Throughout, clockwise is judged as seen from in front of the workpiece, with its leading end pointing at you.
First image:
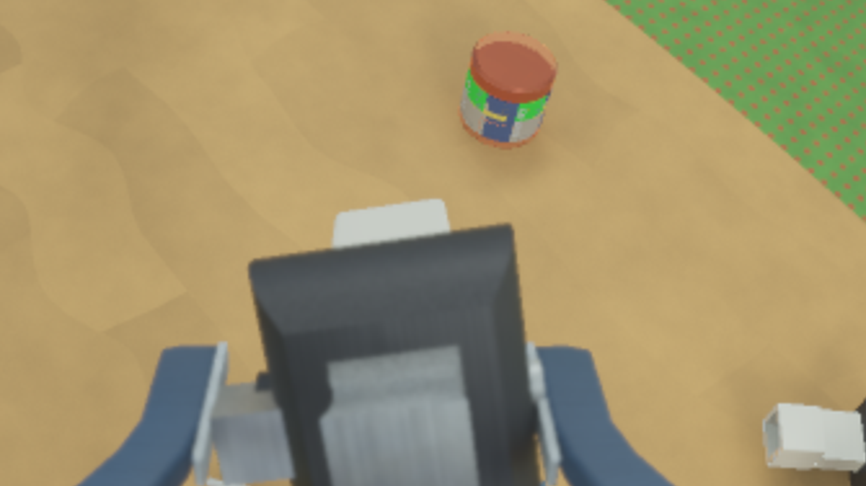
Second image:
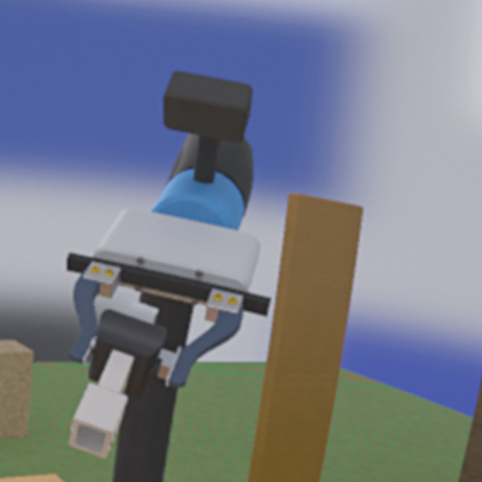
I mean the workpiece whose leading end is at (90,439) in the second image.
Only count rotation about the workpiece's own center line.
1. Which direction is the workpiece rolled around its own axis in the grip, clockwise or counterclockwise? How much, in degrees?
9° clockwise

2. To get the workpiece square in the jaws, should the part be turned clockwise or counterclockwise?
counterclockwise
